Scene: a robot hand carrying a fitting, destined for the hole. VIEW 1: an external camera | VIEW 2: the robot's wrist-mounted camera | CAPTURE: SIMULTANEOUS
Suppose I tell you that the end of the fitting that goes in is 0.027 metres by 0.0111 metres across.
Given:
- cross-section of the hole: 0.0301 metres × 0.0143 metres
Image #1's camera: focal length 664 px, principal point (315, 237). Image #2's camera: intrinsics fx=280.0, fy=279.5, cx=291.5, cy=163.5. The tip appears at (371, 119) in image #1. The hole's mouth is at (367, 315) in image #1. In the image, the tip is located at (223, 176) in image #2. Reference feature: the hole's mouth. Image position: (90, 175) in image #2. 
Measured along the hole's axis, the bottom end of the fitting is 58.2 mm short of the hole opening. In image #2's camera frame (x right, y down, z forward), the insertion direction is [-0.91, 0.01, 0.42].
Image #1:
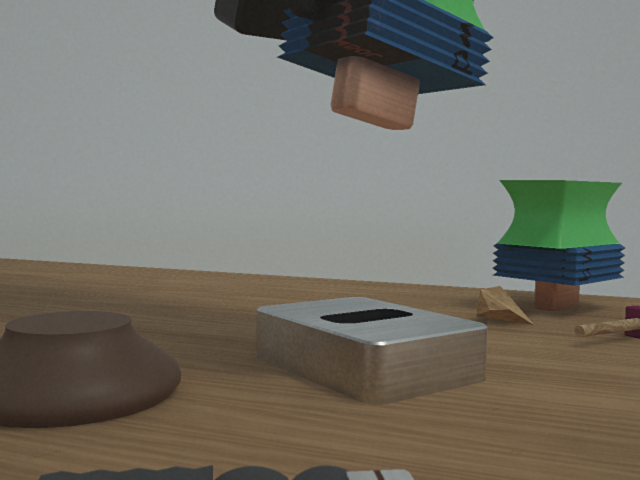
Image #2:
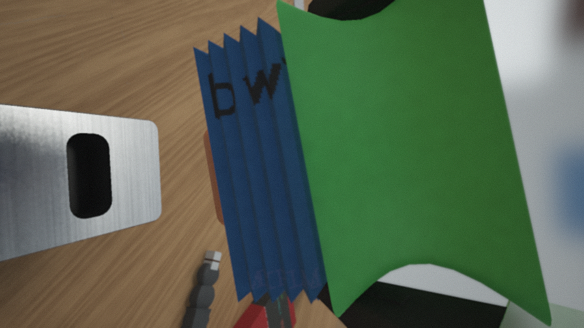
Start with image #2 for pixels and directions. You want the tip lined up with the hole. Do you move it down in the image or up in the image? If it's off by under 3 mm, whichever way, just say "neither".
neither

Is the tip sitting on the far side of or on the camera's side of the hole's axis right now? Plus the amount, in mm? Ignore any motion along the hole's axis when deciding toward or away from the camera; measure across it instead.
0 mm

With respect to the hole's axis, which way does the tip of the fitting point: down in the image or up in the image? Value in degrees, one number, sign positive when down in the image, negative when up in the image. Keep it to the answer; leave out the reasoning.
10

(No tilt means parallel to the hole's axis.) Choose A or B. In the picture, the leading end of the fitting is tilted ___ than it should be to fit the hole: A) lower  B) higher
A

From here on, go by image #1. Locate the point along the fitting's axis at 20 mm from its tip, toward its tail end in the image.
(382, 52)

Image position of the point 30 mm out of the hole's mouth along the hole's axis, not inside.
(369, 215)

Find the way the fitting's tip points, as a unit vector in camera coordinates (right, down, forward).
[-0.16, 0.99, -0.02]

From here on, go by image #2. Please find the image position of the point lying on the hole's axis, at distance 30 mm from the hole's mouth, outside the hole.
(149, 175)

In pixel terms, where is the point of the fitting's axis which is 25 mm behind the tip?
(309, 158)

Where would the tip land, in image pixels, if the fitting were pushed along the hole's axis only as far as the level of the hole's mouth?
(90, 175)

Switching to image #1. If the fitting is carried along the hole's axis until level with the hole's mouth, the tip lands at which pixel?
(367, 315)

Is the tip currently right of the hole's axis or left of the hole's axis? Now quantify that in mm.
0 mm

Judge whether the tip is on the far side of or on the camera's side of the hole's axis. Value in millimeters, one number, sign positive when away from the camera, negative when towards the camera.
0
